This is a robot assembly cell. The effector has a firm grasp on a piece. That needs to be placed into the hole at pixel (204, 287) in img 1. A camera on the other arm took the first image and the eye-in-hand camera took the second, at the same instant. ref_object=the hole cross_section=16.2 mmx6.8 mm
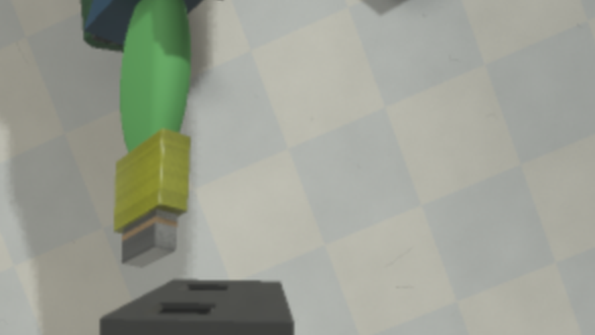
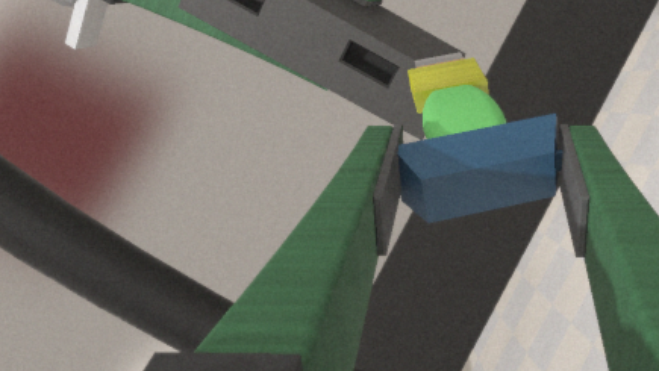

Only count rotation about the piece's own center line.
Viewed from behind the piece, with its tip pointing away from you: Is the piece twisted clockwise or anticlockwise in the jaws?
Anticlockwise

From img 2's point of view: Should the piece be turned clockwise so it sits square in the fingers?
Yes

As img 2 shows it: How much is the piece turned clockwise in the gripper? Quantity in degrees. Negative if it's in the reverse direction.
-6
